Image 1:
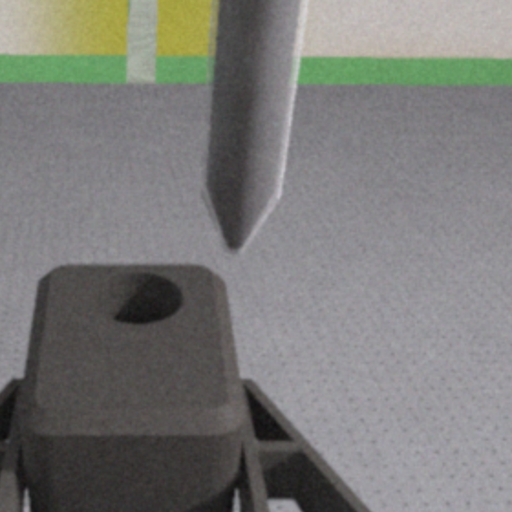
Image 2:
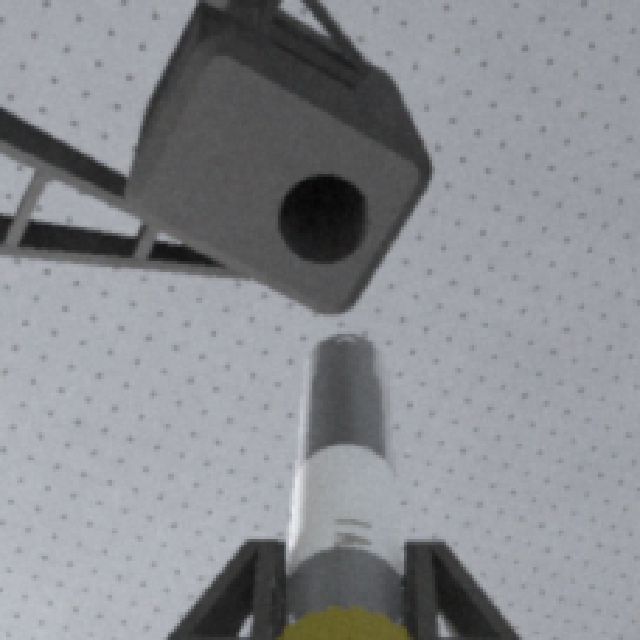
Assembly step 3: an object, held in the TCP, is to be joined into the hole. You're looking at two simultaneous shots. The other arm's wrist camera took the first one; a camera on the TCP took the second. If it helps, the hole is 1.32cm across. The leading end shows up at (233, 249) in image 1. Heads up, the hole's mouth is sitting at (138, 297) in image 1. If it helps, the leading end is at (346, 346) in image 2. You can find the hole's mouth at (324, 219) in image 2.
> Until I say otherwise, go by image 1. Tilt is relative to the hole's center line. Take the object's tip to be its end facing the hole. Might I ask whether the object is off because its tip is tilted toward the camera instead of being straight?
No
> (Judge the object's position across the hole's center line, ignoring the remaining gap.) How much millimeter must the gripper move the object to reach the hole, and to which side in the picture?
14.0 mm to the left
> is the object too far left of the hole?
no
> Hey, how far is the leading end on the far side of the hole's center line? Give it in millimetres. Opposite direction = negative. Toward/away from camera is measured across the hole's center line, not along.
+13.5
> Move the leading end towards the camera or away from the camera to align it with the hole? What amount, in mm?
towards, 13.5 mm
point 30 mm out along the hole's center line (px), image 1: (139, 96)
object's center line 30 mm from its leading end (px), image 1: (252, 64)
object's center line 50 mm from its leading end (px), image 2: (345, 503)
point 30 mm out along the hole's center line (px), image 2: (338, 297)
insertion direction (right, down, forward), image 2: [-0.07, -0.49, 0.87]
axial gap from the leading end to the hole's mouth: 0.5 mm
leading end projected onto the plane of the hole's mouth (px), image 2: (346, 344)
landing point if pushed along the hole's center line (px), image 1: (233, 252)
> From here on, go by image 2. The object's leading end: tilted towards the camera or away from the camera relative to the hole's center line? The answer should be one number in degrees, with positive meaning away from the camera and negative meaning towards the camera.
+3.3
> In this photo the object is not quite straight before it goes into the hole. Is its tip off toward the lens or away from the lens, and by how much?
Away from the lens, 3.3°
